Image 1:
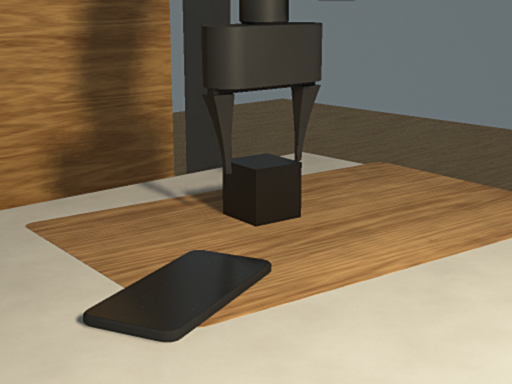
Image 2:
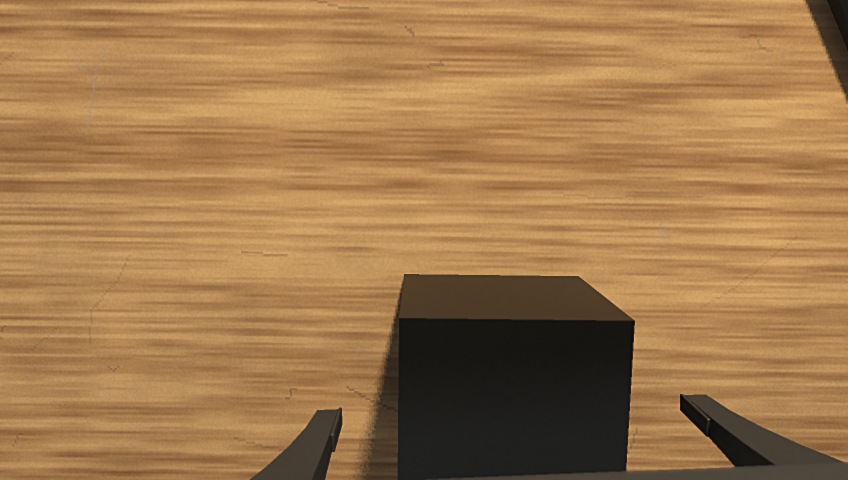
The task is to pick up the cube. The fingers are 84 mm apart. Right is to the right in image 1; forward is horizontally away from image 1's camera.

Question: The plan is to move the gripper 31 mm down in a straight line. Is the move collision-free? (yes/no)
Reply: yes
